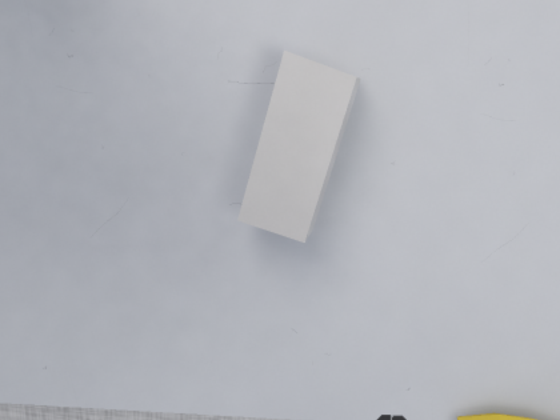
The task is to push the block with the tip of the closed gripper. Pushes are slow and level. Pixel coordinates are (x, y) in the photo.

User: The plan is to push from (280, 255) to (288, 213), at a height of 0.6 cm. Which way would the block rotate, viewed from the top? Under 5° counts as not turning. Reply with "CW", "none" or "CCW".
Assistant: none
